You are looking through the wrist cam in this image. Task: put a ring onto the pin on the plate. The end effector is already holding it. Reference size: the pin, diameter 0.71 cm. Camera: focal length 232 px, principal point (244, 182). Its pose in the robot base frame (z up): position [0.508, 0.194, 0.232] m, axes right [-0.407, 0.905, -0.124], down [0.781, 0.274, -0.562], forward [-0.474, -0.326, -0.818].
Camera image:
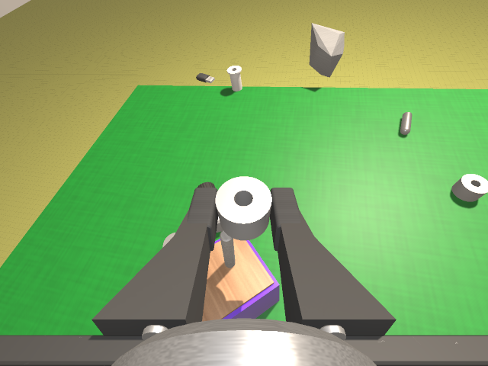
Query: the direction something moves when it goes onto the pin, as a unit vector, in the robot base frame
[0.12, -0.08, -0.99]
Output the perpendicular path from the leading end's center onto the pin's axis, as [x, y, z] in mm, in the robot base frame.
[4.1, -8.7, 1.2]
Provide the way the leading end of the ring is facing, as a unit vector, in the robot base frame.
[0.08, -0.07, -0.99]
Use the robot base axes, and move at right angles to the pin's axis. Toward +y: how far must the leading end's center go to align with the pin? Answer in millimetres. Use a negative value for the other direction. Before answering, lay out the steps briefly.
Move to the right ≈ -9.7 mm, along [-0.48, 0.87, -0.13]
Move further from the camera ≈ 0.6 mm, along [-0.87, -0.49, -0.07]
y: -9.7 × 0.87 + 0.6 × -0.49 = -8.7 mm
Final answer: -8.7
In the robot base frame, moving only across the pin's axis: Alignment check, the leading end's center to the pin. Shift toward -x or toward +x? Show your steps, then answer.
Move to the right ≈ -9.7 mm, along [-0.48, 0.87, -0.13]
Move further from the camera ≈ 0.6 mm, along [-0.87, -0.49, -0.07]
x: -9.7 × -0.48 + 0.6 × -0.87 = 4.1 mm
Final answer: +x
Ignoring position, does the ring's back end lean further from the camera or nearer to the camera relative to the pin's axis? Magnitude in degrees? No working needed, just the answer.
nearer, 1 degree
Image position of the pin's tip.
(226, 234)
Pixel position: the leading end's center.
(244, 217)
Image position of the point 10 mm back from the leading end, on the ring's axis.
(243, 206)
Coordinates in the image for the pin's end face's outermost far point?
(226, 230)
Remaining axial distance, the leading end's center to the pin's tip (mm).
17.7 mm
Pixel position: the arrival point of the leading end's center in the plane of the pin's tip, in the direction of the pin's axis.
(244, 234)
